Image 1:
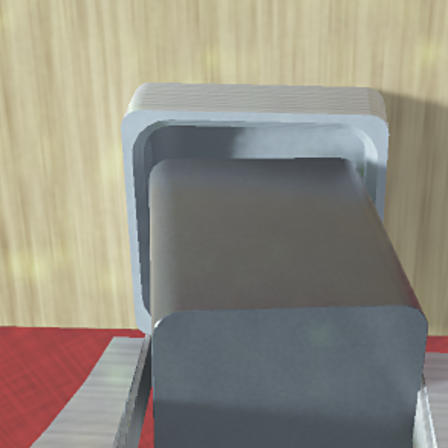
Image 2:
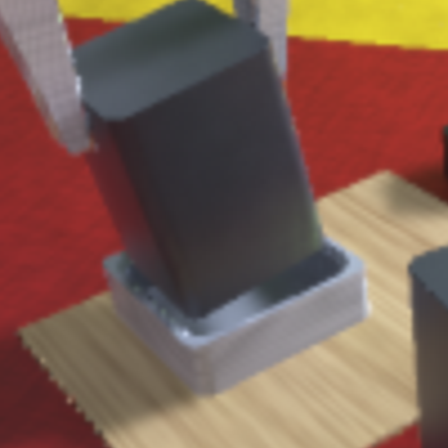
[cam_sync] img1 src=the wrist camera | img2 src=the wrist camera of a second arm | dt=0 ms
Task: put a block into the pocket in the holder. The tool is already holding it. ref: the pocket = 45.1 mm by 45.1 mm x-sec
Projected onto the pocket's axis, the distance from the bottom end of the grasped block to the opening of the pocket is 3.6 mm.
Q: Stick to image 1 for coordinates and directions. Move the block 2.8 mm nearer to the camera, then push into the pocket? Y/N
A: No. Tilt the block's tail end 8° to the left, pivoting on its leading end. Then make that move, and slide it straight in.

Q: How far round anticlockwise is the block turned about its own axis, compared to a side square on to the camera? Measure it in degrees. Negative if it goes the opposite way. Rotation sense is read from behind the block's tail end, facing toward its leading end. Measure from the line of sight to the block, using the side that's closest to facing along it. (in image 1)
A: -12
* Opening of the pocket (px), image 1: (255, 232)
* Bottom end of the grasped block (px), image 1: (253, 252)
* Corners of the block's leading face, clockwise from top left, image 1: (148, 158), (361, 157), (346, 335), (152, 341)
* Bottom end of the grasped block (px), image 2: (224, 247)
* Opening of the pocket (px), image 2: (231, 263)
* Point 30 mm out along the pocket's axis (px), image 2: (212, 161)
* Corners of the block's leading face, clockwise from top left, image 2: (122, 251), (251, 180), (332, 242), (192, 325)
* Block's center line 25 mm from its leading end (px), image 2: (196, 169)
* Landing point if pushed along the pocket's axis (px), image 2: (226, 258)
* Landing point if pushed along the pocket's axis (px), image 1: (254, 243)
